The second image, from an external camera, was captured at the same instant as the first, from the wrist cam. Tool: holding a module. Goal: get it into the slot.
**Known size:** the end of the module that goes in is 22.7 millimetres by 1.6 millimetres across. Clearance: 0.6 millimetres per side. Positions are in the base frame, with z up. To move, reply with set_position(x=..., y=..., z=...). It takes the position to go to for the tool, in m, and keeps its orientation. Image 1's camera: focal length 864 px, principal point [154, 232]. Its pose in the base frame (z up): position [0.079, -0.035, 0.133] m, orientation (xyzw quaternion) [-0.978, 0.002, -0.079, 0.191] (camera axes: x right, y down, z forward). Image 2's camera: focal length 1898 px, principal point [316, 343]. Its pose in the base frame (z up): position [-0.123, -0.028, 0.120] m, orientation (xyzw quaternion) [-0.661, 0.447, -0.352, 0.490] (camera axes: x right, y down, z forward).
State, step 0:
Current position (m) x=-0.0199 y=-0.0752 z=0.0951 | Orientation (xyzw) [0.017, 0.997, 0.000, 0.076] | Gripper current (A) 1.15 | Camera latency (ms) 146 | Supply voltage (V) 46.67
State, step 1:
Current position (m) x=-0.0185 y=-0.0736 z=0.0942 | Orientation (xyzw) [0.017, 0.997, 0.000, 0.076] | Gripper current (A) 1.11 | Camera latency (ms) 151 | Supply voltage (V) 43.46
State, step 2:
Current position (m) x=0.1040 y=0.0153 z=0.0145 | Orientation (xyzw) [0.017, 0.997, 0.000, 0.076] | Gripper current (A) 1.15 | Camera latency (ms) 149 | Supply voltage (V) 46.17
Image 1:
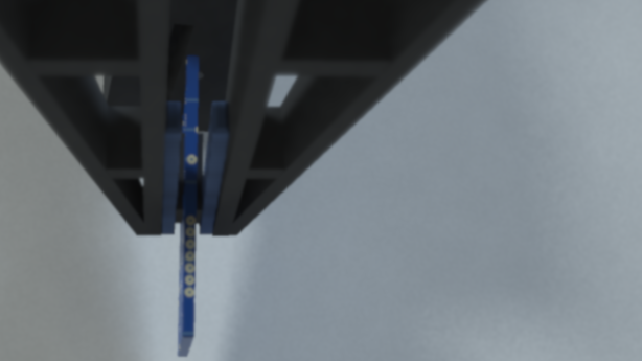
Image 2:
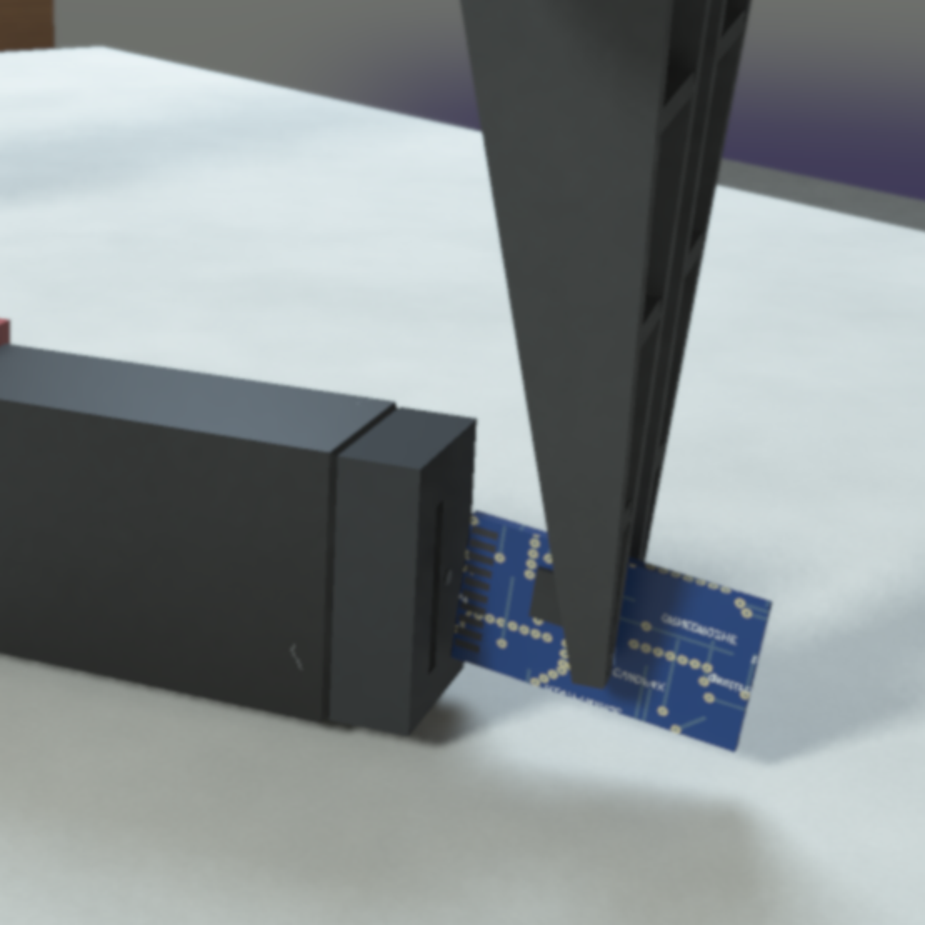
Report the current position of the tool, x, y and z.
x=0.1040 y=0.0153 z=0.0145

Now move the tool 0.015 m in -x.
set_position(x=0.0890, y=0.0153, z=0.0145)

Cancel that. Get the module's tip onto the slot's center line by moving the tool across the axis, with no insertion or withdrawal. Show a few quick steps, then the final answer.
Now at x=0.1040 y=0.0153 z=0.0145
Move by x=-0.0031 y=0.0001 z=0.0002
x: 0.1040 - 0.0031 = 0.1009
y: 0.0153 + 0.0001 = 0.0154
z: 0.0145 + 0.0002 = 0.0147
=> set_position(x=0.1009, y=0.0154, z=0.0147)
